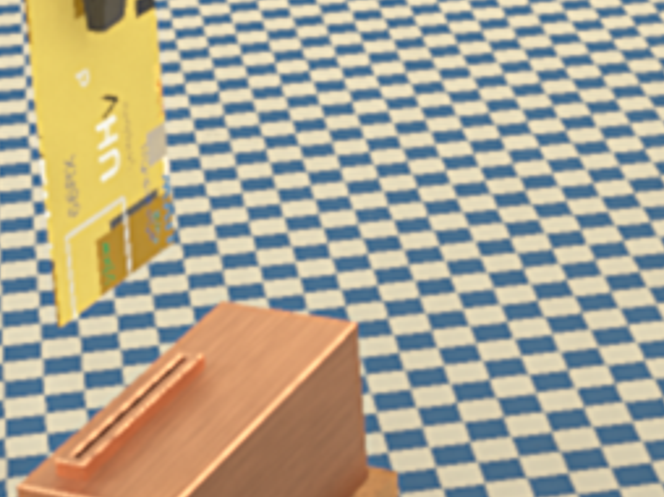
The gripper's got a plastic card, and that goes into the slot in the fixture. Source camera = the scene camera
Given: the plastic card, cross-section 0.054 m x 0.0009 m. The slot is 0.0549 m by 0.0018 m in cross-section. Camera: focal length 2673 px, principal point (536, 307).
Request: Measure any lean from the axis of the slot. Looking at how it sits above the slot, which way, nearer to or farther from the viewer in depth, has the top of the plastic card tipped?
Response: Away from the viewer
